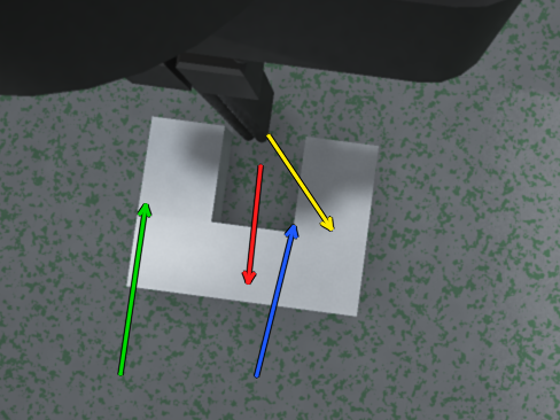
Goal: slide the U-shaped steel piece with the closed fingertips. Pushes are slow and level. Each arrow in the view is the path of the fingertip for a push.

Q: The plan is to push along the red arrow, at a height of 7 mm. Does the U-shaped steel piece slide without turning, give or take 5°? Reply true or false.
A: true

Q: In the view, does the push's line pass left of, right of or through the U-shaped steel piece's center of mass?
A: Through it

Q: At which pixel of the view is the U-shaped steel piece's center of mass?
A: [255, 225]

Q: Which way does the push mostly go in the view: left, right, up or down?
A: down
